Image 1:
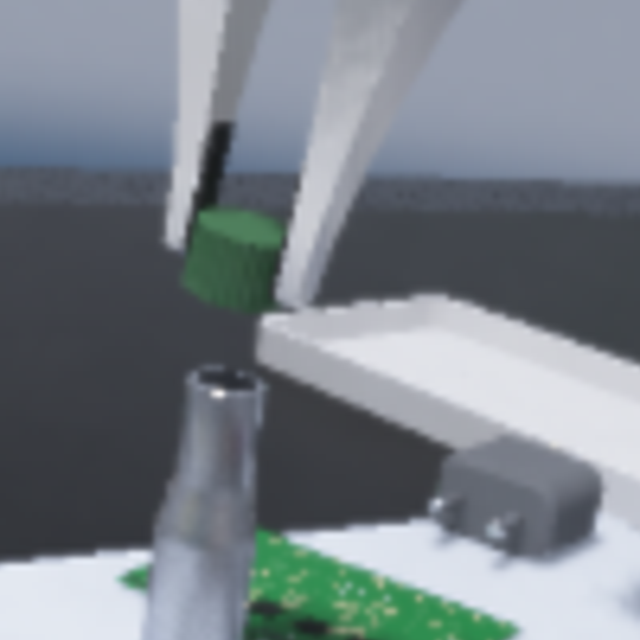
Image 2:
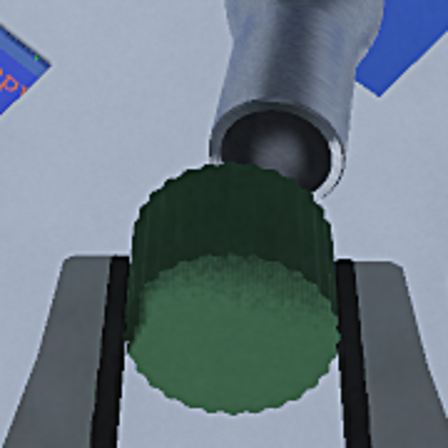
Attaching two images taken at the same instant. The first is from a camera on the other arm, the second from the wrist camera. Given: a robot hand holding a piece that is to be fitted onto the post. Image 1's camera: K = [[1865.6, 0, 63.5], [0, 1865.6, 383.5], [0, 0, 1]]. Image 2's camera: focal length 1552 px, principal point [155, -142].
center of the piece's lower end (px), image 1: [234, 291]
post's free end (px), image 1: [227, 380]
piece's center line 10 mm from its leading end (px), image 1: [247, 240]
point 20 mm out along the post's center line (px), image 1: [242, 274]
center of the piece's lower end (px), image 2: [232, 241]
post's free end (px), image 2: [276, 156]
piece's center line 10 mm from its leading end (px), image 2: [231, 317]
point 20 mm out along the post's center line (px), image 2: [252, 288]
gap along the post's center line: 16 mm
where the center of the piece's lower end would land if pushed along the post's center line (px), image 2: [253, 140]
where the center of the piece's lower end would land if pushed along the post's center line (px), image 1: [222, 375]
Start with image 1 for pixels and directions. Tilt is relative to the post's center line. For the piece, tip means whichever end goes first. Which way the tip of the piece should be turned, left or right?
It should be turned to the right.
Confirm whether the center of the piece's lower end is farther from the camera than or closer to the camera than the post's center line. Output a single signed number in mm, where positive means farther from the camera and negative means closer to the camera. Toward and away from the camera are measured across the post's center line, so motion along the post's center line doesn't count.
3
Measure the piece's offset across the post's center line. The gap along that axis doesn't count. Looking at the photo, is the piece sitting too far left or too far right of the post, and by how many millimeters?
Too far left, 1 mm
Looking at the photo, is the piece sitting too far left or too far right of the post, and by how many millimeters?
Too far left, 1 mm
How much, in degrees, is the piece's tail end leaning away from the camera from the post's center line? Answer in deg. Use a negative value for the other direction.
-4.8
